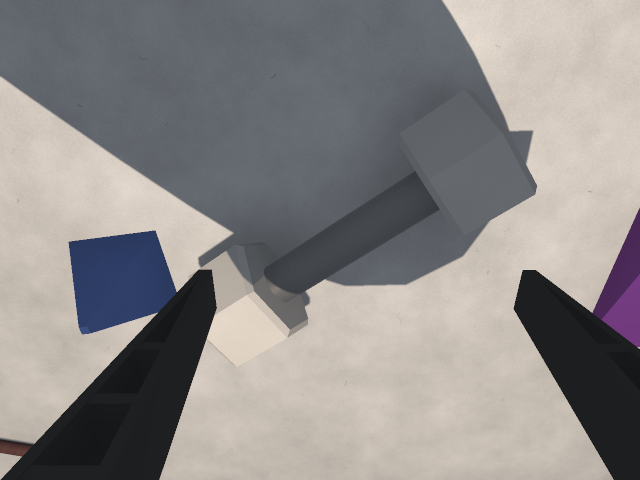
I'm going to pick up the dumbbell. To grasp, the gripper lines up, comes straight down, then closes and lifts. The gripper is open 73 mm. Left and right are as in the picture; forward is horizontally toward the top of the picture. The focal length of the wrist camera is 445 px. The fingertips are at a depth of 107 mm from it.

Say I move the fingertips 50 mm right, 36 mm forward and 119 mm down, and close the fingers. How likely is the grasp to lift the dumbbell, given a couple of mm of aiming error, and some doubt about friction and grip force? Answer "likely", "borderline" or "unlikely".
unlikely
